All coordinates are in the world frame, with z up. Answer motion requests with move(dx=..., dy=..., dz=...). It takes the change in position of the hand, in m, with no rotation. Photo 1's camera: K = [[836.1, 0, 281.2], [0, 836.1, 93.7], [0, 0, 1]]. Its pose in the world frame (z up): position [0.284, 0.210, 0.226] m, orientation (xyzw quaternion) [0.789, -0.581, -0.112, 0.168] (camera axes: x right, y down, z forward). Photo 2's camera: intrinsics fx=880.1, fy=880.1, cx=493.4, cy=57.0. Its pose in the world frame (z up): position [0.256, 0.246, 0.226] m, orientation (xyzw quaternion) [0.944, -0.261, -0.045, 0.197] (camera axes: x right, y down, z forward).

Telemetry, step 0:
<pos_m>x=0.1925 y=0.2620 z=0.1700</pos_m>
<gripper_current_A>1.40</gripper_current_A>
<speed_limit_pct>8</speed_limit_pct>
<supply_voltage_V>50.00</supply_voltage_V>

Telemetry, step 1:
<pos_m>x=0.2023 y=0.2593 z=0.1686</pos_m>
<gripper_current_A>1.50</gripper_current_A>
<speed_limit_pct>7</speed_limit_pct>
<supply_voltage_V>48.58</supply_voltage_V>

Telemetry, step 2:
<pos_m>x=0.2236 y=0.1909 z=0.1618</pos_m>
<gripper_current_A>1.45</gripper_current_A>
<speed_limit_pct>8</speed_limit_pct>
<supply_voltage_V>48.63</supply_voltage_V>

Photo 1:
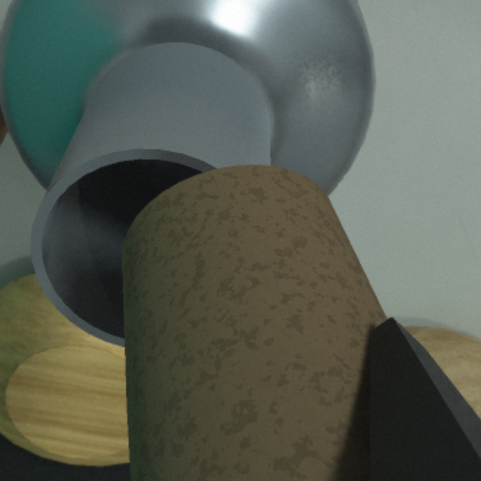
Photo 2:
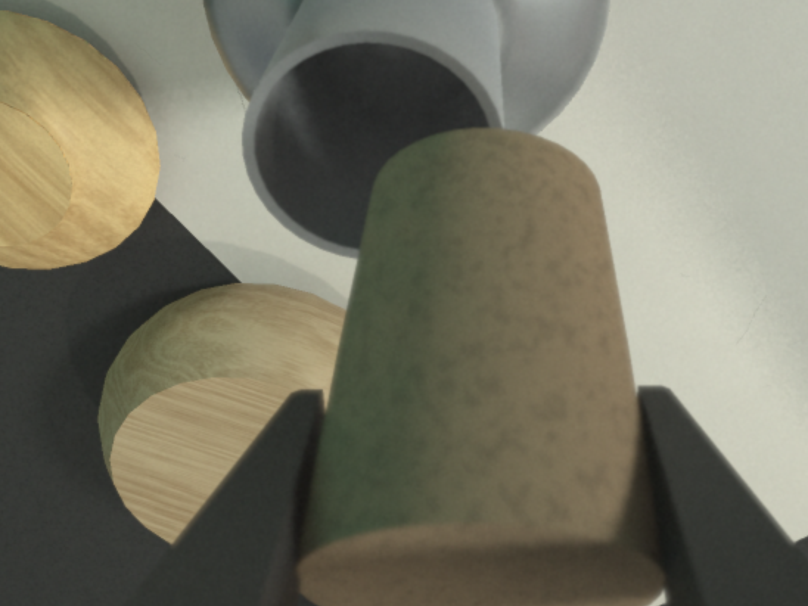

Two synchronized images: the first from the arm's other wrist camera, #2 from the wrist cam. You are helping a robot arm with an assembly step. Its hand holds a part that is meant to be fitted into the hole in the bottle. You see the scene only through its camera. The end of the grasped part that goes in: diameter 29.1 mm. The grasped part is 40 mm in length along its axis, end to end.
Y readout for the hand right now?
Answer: 0.1909
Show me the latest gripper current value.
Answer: 1.45 A
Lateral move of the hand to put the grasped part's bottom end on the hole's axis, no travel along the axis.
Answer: move(dx=-0.0112, dy=0.0085, dz=0.0000)
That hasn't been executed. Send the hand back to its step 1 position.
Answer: move(dx=-0.0213, dy=0.0684, dz=0.0068)
